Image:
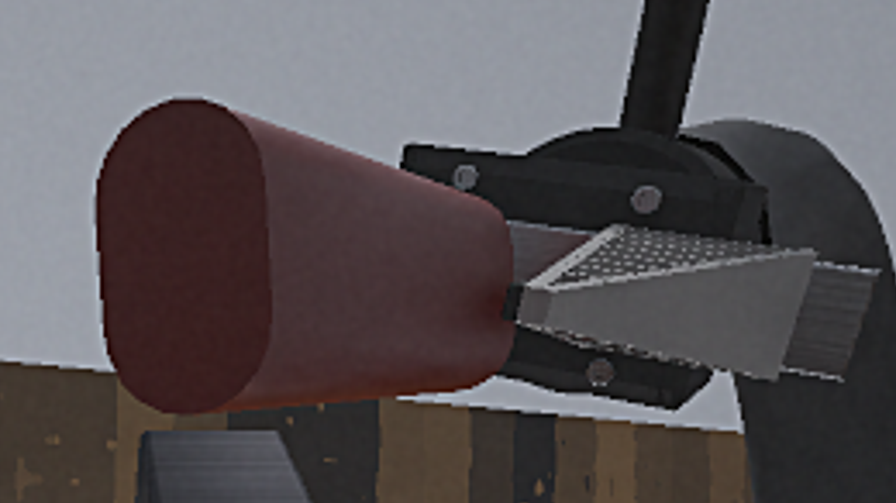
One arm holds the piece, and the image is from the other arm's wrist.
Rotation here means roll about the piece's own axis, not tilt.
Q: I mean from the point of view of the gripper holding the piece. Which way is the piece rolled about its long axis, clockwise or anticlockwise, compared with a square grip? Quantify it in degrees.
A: 16 degrees clockwise
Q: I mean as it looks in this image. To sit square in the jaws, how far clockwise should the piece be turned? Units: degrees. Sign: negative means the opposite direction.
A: 16
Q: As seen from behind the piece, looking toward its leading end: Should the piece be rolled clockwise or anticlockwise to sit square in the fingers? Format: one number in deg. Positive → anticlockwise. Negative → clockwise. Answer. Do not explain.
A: 16
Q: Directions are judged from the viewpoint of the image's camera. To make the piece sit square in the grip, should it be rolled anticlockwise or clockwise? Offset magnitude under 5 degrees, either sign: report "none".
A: Clockwise
